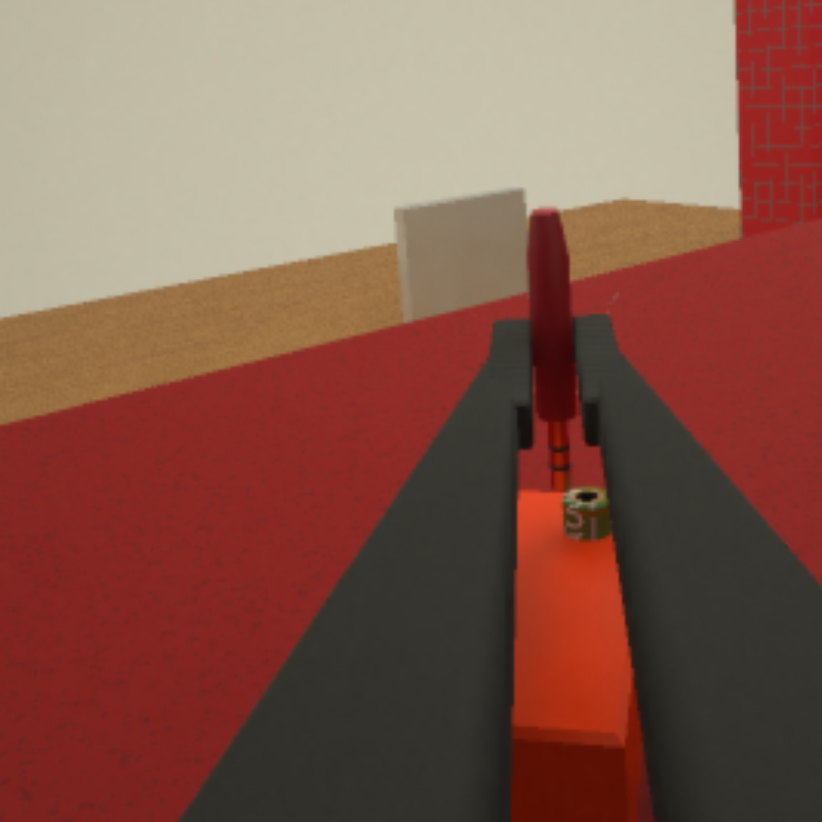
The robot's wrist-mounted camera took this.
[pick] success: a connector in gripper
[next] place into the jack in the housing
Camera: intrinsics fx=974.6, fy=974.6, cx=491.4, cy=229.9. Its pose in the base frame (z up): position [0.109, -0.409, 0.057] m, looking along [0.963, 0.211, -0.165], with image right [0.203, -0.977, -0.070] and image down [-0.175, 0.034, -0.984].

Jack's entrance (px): (586, 496)
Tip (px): (561, 489)
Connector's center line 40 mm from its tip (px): (548, 265)
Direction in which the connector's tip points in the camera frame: [0.07, 0.97, 0.23]
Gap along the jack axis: 1.5 mm
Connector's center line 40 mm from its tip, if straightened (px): (547, 262)
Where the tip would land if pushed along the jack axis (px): (562, 497)
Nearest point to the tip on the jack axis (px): (586, 488)
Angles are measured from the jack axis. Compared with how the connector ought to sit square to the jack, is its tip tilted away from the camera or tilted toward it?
Away from the camera
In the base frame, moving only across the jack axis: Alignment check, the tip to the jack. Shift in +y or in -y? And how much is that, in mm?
-y, 4.2 mm
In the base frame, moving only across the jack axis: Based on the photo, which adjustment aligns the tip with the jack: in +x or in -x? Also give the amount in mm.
+x, 0.6 mm
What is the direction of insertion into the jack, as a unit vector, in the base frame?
[0.00, 0.00, -1.00]
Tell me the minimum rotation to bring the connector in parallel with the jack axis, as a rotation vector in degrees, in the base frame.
[-1, 4, 0]
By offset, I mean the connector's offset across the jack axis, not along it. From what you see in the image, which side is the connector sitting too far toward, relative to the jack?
The left
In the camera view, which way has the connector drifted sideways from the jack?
To the left
